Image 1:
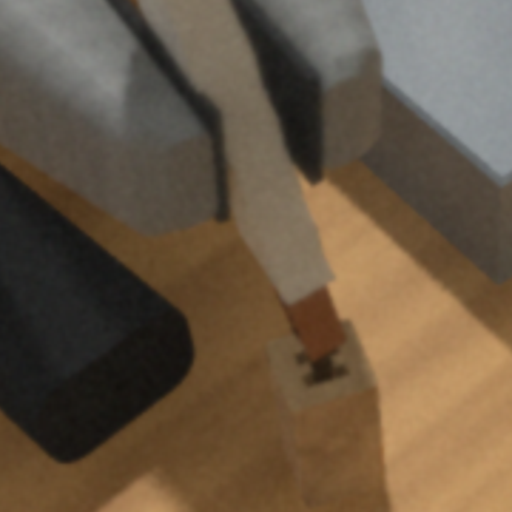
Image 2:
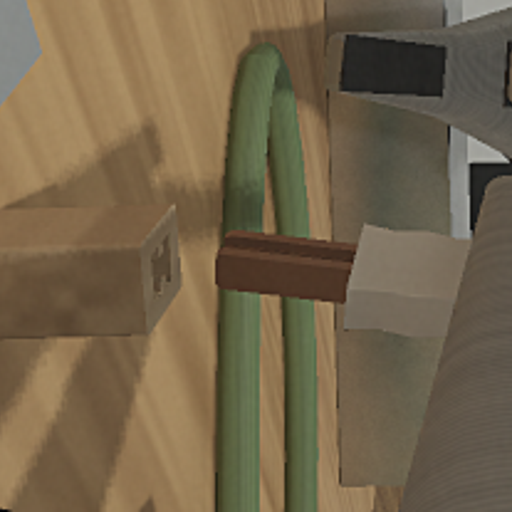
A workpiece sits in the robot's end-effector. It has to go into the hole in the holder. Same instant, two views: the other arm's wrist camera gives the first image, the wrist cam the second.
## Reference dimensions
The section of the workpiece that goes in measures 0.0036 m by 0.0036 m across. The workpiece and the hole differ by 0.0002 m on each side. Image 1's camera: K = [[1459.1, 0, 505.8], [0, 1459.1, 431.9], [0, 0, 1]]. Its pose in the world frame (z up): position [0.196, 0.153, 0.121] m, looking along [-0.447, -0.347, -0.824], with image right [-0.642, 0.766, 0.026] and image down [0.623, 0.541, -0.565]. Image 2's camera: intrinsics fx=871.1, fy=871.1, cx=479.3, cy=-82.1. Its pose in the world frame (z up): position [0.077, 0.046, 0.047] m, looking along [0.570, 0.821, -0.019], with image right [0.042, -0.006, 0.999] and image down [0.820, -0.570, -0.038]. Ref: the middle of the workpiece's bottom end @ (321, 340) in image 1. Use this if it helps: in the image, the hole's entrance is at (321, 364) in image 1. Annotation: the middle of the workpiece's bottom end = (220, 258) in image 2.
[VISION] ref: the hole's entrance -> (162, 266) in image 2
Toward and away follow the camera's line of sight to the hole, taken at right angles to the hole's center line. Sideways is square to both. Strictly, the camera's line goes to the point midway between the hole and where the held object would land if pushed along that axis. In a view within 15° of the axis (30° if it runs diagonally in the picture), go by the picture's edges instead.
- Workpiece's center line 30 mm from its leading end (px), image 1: (221, 93)
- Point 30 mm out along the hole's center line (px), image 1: (288, 113)
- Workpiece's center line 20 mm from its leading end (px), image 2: (443, 284)
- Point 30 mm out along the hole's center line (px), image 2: (502, 256)
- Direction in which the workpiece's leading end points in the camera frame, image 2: [-0.99, -0.12, 0.00]
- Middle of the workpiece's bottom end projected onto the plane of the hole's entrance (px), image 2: (167, 259)
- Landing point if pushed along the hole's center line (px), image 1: (325, 373)

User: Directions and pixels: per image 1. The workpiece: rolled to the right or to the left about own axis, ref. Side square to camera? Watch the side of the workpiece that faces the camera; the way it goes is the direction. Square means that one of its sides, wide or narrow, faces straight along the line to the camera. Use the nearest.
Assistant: Right

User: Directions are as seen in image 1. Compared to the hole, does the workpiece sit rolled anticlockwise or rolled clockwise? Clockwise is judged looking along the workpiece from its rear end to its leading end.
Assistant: Anticlockwise

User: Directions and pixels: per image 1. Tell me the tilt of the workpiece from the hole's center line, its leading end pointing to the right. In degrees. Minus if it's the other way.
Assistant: 9

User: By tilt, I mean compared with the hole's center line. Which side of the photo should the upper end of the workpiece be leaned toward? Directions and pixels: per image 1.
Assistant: The right.

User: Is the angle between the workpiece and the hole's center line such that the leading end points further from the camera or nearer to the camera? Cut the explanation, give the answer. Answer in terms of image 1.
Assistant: Further

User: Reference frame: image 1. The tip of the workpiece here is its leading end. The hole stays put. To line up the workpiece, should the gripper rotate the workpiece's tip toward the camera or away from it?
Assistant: Rotate the tip 2° toward the camera.

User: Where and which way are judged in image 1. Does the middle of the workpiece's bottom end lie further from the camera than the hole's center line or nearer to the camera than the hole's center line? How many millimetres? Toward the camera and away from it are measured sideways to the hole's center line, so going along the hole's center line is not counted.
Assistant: Nearer, 1.1 mm
